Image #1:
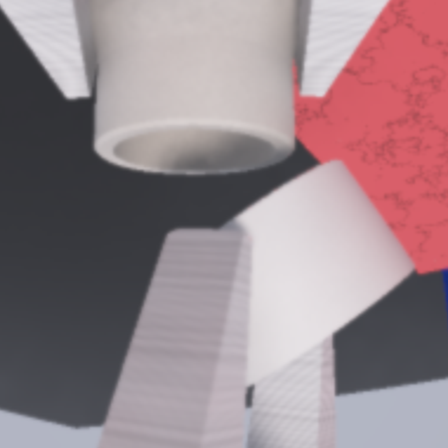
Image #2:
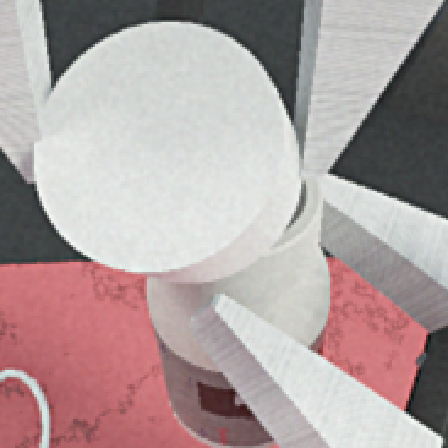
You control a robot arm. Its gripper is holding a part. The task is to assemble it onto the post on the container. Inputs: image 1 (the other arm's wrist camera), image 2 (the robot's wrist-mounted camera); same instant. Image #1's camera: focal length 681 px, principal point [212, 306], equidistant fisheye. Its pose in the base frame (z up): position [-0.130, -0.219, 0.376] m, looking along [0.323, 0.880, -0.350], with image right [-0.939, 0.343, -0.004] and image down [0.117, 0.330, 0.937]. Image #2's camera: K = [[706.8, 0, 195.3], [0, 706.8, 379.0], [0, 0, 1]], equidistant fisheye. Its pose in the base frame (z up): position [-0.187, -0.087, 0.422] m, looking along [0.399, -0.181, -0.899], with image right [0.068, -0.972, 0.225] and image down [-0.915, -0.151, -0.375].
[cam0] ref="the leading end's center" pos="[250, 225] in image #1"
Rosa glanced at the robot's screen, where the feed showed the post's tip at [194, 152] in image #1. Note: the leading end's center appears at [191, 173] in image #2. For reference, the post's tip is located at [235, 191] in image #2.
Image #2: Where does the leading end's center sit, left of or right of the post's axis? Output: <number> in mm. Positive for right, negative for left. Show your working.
Leading end at [191, 173], post at [235, 191]
Gap along the axis ≈ 13.6 mm
Pushed straight on, it lands at [196, 220]
Its miss has a component of 40.5 px left
Scale that way ≈ 4.65 px/mm
Offset = 40.5 / 4.65 = 8.7 mm
Answer: -8.7

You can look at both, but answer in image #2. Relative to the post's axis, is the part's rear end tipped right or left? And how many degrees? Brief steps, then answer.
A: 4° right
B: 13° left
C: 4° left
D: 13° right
Leading end at [191, 173]
20 mm back along its center line: [160, 148]
If it were straight, that would be at [183, 94]
The difference has a component of 25.3 px left
At about 5.75 px/mm, that's 25.3 / 5.75 = 4.4 mm
Its rear end leans asin(4.4 / 20) = 13° that way, so its leading end points right
Answer: B

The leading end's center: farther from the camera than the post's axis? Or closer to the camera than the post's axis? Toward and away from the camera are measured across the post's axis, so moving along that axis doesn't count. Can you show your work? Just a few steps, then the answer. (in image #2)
Image #2: leading end at [191, 173], post at [235, 191]
Image #1: leading end at [250, 225], post at [194, 152]
Let g be the gap along the axis, d the offset away from image #2's camera, and s the offset to the right in image #2
s ≈ -8.7 mm
In image #2 it looks 3.8 mm out along the axis: 0.71 g + 0.7 d + 0.03 s = 3.8
In image #1 it looks 11.0 mm across the axis (right is positive): -0.89 d - 0.45 s = 11.0
Solving: g = 13.6 mm, d = -8.0 mm
Answer: closer

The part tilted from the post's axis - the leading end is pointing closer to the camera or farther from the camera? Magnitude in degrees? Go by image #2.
32° farther
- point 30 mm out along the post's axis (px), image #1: [194, 308]
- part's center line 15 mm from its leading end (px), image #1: [294, 288]
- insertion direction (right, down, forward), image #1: [0.00, -1.00, 0.03]
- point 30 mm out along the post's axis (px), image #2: [230, 81]
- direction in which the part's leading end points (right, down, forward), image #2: [0.26, -0.06, 0.96]
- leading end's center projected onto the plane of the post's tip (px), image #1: [249, 158]
